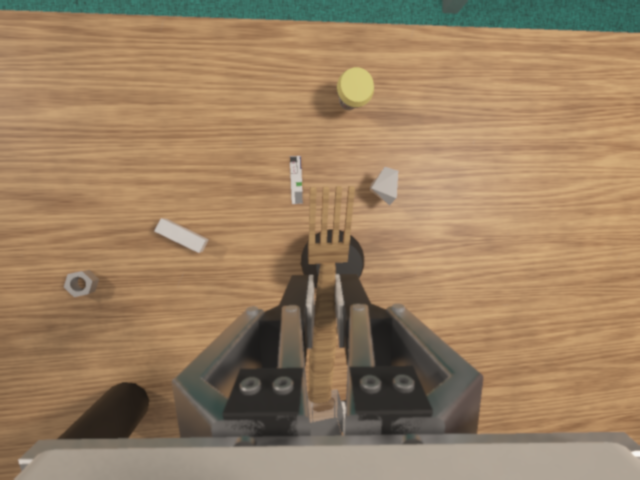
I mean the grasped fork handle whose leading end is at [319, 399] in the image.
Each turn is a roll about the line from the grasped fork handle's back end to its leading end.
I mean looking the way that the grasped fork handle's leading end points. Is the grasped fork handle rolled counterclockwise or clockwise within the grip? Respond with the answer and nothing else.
Counterclockwise
